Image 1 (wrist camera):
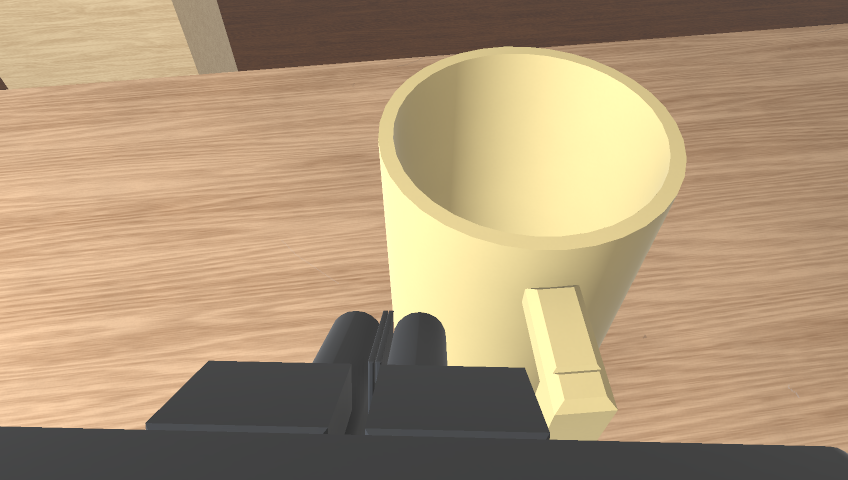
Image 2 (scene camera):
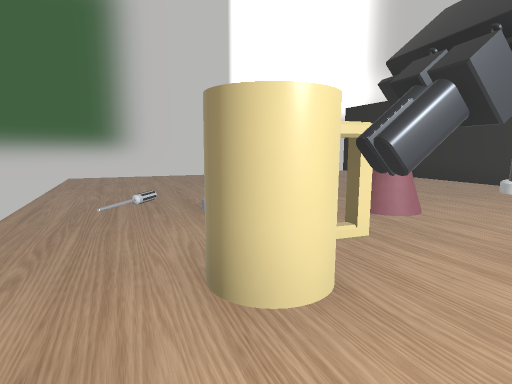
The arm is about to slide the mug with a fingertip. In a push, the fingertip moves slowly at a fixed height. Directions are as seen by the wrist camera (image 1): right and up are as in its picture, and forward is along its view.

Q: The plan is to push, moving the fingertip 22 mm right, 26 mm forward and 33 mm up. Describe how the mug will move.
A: It slides, and turns clockwise by about 15° (seen from above).
